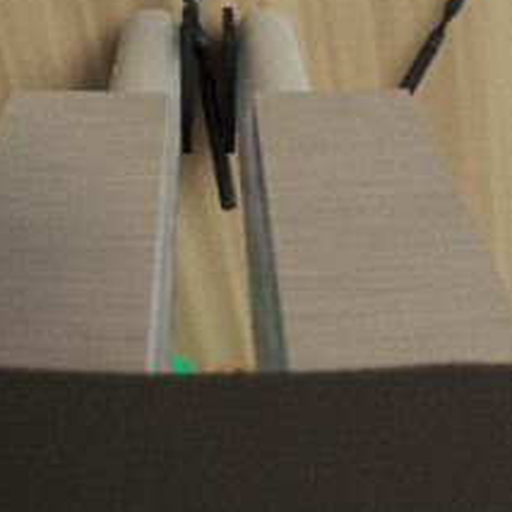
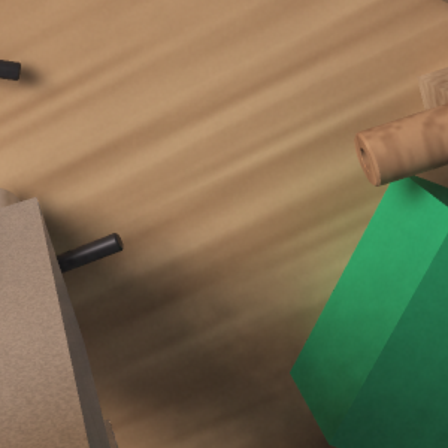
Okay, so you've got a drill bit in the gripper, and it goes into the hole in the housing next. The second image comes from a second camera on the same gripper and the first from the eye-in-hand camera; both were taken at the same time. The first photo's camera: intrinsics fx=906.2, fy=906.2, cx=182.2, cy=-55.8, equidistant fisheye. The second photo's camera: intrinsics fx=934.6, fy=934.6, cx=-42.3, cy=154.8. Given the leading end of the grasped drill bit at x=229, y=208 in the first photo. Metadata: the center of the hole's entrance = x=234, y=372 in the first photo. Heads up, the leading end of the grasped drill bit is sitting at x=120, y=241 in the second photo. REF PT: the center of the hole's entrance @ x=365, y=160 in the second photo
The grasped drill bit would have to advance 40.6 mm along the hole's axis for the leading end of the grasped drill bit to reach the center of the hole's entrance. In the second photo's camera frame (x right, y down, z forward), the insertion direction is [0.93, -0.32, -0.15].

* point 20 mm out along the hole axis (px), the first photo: x=233, y=296
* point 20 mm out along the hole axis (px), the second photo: x=241, y=199
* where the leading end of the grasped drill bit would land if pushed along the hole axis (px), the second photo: x=366, y=162
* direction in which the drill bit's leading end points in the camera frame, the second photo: [0.85, -0.38, -0.36]
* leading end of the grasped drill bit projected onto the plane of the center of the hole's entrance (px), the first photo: x=233, y=374
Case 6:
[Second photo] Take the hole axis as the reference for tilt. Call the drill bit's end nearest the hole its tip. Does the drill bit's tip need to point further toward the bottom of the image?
Yes
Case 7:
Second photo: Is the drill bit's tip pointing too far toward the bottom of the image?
No
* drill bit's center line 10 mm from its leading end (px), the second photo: x=66, y=261
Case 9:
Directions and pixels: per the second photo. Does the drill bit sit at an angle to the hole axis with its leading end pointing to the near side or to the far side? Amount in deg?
near side, 12.9°
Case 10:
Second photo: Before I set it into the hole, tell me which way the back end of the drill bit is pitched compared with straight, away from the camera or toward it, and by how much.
Away from the camera by 12.9°
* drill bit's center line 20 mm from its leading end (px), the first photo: x=211, y=106
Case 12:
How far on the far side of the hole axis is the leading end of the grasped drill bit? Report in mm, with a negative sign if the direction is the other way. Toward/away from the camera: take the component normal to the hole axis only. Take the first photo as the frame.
-0.4
